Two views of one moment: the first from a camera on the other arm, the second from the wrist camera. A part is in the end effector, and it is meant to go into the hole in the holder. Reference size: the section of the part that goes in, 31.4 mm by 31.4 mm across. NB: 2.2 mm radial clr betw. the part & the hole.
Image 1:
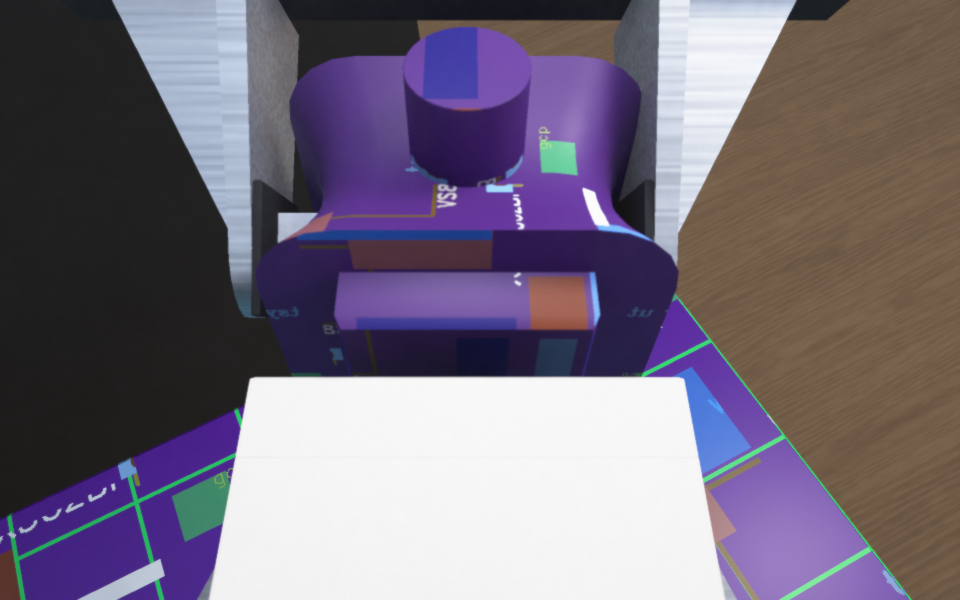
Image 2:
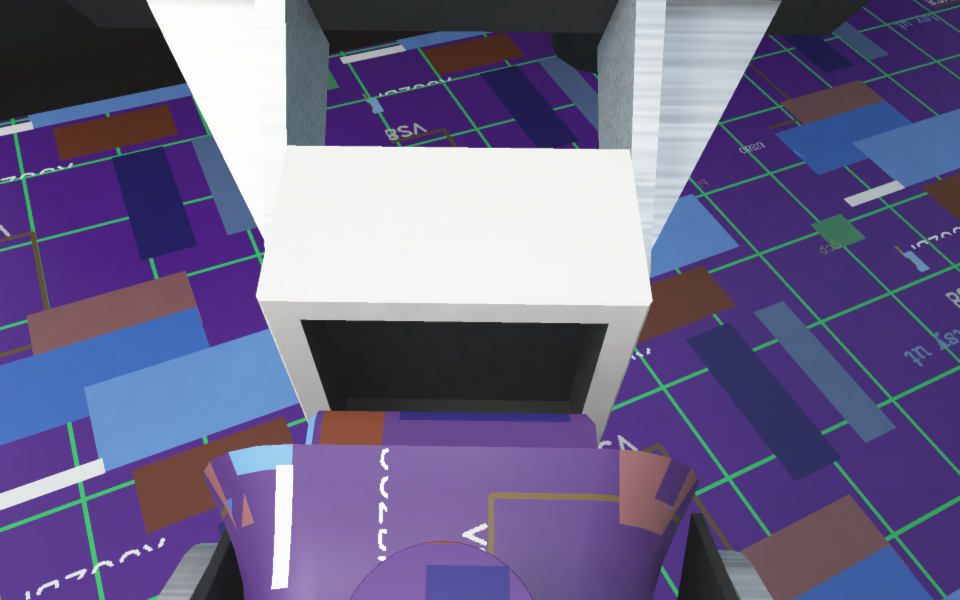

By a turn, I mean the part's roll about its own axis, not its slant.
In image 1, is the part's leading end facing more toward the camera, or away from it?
toward
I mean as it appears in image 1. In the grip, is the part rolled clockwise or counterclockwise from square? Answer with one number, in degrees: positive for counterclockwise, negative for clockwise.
0
